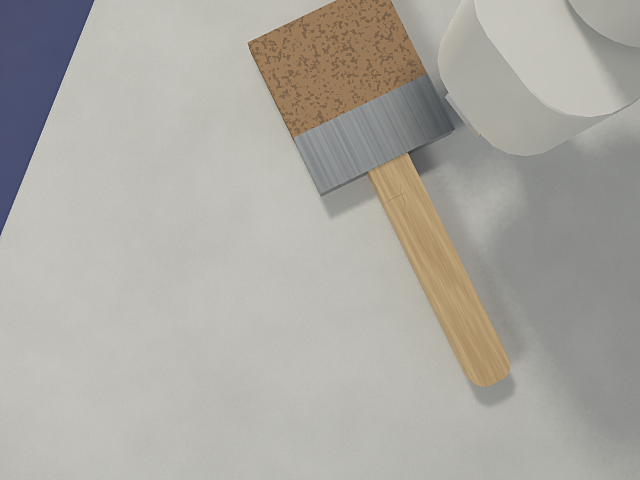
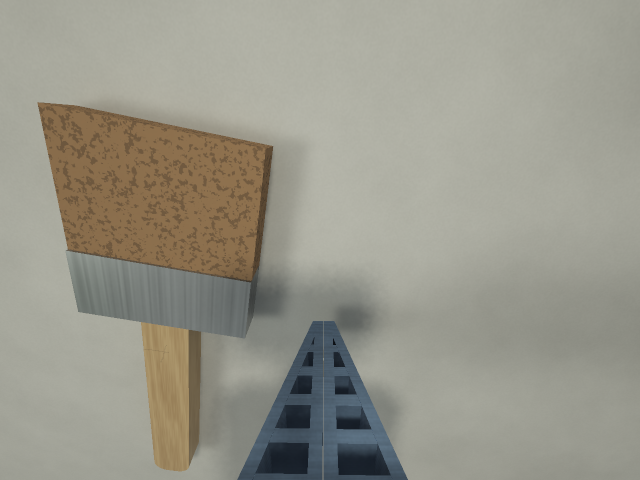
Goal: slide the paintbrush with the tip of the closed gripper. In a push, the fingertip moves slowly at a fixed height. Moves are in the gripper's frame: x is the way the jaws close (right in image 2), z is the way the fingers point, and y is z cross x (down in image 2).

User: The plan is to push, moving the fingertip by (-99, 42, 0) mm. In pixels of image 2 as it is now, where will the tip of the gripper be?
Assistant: (114, 401)

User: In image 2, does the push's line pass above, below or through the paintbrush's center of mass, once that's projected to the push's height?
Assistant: Below it

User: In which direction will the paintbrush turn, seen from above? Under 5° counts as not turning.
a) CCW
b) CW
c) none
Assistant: b

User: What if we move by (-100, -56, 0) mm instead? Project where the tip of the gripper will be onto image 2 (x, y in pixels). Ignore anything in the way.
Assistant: (16, 197)

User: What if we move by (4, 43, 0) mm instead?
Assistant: (332, 406)

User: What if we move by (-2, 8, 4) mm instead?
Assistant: (319, 340)
